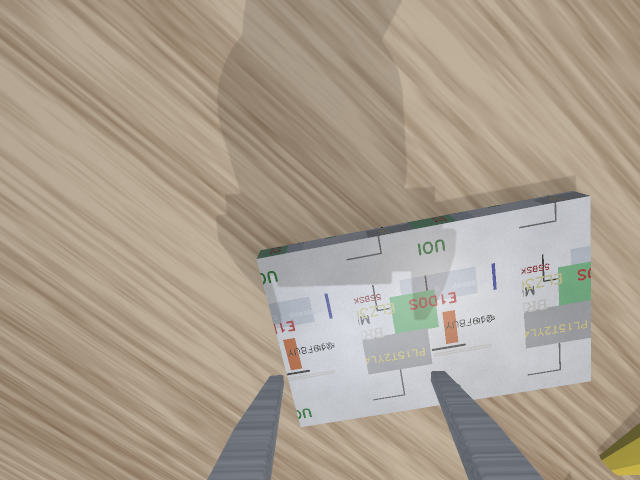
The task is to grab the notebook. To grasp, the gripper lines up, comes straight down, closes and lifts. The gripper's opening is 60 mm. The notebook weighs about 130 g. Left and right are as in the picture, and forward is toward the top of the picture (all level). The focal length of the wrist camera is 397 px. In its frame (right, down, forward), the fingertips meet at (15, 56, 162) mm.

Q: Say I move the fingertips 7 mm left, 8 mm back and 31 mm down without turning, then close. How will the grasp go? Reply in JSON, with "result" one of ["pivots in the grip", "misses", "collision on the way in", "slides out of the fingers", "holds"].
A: {"result": "collision on the way in"}

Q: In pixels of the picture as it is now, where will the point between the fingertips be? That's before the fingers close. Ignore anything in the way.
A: (336, 351)

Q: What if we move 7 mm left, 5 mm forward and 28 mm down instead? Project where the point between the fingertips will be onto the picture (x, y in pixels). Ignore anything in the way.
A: (337, 331)

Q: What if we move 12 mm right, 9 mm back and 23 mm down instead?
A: (379, 363)

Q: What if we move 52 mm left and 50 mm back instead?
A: (237, 473)

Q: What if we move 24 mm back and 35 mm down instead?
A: (350, 375)

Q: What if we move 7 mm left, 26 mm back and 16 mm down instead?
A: (338, 404)

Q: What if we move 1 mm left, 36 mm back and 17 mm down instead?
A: (348, 419)

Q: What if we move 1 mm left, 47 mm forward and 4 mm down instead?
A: (356, 266)
